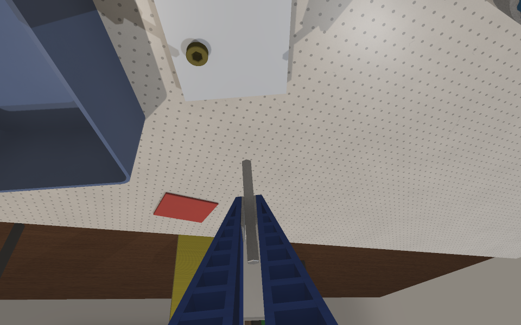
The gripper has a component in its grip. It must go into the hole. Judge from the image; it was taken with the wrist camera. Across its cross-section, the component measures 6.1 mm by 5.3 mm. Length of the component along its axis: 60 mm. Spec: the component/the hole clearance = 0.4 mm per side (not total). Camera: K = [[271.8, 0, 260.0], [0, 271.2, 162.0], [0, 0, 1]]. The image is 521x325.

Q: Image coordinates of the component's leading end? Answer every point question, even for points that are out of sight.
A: (246, 162)

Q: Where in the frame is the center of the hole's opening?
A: (197, 56)

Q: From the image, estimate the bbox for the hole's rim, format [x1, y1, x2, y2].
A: [191, 52, 202, 61]

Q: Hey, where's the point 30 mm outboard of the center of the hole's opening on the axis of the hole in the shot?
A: (194, 85)

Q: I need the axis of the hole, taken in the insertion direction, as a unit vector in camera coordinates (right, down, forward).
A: [-0.09, -0.79, 0.61]

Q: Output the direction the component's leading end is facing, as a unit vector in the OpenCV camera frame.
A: [-0.09, -0.79, 0.61]

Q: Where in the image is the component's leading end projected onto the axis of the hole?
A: (189, 125)

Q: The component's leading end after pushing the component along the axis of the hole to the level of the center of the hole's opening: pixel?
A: (242, 95)

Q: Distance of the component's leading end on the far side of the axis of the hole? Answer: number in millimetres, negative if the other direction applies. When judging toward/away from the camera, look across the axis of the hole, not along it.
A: 29.4

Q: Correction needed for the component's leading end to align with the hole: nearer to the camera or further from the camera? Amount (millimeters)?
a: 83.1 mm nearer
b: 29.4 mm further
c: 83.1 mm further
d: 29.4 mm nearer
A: d

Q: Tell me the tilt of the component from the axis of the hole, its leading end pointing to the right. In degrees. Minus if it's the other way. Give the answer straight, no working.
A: 0.0

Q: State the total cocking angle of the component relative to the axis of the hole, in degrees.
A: 0.0
